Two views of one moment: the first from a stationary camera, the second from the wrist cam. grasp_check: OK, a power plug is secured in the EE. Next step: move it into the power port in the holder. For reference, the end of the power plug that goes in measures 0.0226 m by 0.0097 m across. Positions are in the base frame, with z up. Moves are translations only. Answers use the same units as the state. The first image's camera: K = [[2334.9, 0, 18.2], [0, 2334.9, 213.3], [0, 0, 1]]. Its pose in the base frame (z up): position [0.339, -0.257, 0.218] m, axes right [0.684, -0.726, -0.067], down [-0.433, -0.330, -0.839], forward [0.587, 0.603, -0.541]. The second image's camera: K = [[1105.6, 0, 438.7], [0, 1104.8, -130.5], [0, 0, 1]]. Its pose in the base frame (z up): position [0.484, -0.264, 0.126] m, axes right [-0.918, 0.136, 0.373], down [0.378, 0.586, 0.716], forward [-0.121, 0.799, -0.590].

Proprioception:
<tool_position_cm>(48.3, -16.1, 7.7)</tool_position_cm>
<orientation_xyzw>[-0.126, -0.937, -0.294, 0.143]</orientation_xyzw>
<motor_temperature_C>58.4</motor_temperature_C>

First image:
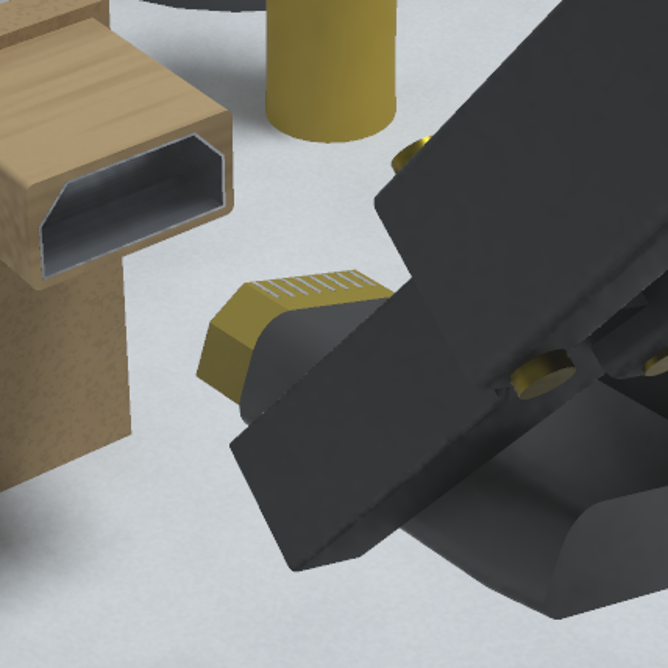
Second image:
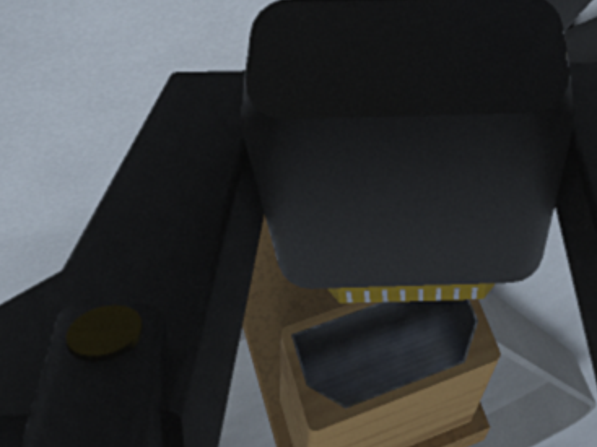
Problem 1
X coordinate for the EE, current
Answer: 48.3 cm
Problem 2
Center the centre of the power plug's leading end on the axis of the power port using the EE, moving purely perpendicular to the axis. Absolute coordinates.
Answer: (48.3, -16.1, 7.7)
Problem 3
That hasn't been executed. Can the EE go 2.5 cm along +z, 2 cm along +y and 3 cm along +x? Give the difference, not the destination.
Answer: (3.0, 2.0, 2.5)
